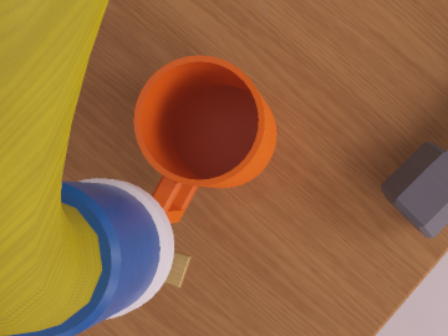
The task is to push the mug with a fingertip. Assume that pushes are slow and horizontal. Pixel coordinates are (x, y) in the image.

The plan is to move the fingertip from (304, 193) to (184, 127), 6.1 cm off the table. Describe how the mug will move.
It slides along with almost no turn.

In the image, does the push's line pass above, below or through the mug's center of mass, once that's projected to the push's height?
Through it

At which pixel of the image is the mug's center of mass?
(208, 137)

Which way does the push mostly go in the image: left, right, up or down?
left
